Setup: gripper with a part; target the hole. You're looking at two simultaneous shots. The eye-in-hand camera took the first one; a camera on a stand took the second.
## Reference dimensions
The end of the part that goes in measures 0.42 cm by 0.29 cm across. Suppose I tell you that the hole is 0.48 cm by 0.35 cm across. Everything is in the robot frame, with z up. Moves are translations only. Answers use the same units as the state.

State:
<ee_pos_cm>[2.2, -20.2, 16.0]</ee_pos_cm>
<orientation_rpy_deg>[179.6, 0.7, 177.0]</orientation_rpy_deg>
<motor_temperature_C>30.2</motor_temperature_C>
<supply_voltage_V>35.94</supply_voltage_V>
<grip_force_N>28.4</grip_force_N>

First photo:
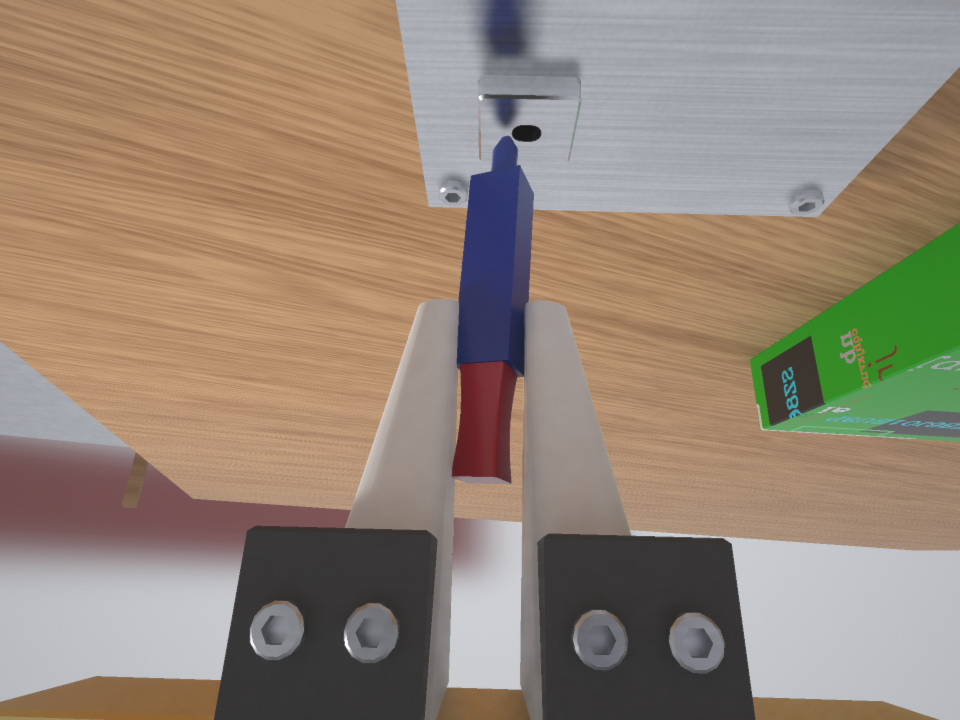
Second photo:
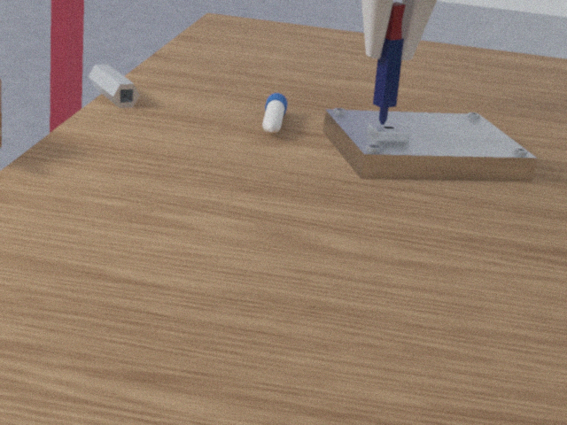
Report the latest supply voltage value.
35.94 V
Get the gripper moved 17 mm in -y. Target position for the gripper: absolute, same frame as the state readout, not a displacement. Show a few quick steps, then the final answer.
Now at [2.2, -20.2, 16.0]
Move by [0.0, -1.7, 0.0]
x: 2.2 + 0.0 = 2.2
y: -20.2 - 1.7 = -21.9
z: 16.0 + 0.0 = 16.0
Answer: [2.2, -21.9, 16.0]
